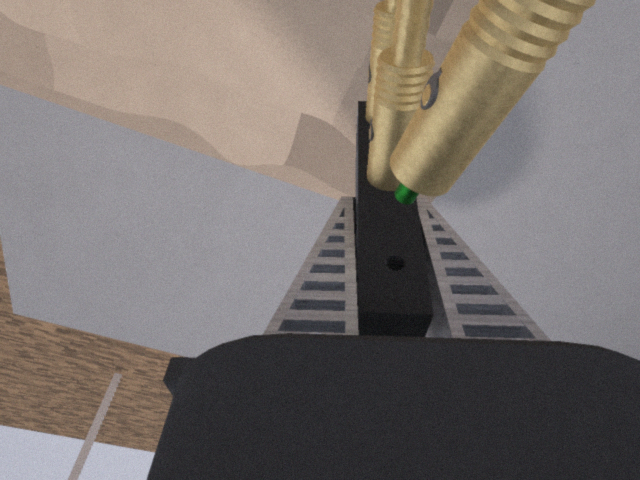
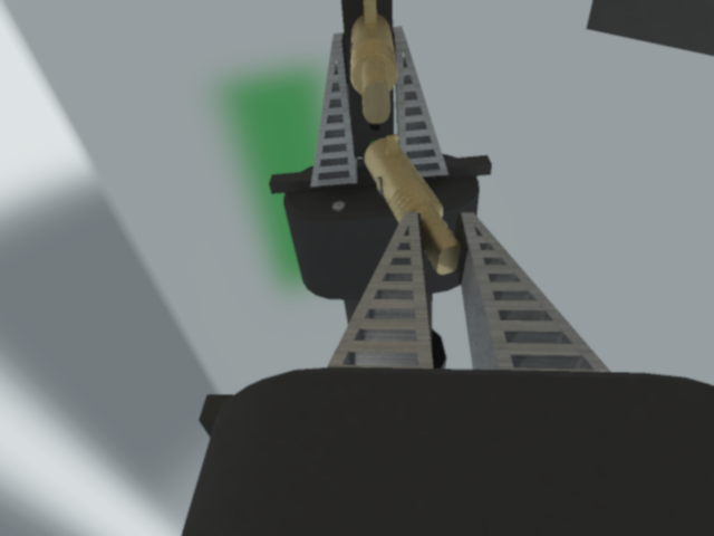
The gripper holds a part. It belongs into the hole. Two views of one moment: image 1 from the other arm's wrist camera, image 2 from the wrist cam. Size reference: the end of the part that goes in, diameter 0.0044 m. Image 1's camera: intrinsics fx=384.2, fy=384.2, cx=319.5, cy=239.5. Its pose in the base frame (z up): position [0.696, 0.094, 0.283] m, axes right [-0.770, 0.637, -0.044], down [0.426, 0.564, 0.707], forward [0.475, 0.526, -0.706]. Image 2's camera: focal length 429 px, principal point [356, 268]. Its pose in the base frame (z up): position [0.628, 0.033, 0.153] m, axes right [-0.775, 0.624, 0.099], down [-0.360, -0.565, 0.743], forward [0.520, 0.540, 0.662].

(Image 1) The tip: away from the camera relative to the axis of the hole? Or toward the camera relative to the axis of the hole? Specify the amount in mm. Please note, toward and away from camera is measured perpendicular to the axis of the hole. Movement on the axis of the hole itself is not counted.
2.5 mm away

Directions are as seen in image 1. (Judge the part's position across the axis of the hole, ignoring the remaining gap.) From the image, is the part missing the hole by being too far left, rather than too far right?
Yes

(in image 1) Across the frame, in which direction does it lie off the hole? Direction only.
left

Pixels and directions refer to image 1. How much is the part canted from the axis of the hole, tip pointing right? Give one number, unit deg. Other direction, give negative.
-17

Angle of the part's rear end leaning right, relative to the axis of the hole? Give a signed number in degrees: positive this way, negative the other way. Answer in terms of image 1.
17
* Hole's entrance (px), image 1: [395, 262]
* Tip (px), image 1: [404, 196]
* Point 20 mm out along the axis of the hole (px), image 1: [408, 200]
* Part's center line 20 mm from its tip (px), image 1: [456, 116]
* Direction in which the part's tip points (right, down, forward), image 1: [-0.27, 0.58, 0.77]
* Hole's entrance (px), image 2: [375, 125]
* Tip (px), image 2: [375, 144]
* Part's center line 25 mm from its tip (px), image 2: [401, 185]
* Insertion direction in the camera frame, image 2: [0.00, -0.71, 0.70]
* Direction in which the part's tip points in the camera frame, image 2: [-0.30, -0.70, 0.65]
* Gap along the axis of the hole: 18.6 mm
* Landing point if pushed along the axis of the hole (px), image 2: [373, 119]
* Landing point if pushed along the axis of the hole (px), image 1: [392, 254]

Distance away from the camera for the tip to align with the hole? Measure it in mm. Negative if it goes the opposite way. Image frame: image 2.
2.7
